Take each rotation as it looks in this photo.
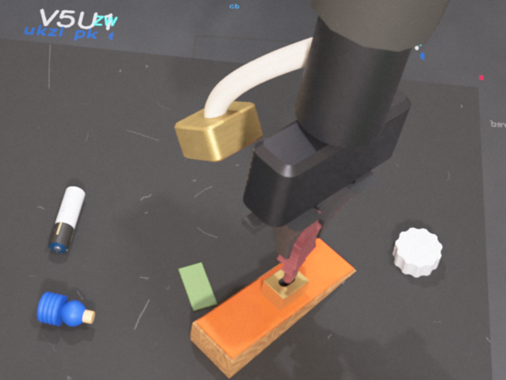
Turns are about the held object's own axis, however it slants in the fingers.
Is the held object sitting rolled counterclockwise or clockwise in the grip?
Counterclockwise
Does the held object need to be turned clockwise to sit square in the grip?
Yes
